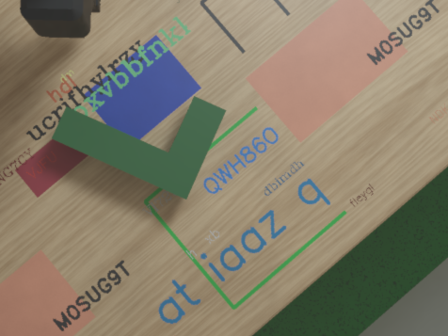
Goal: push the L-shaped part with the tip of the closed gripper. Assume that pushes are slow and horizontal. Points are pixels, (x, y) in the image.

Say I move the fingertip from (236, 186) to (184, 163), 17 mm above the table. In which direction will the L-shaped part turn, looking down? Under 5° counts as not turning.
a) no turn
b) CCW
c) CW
a
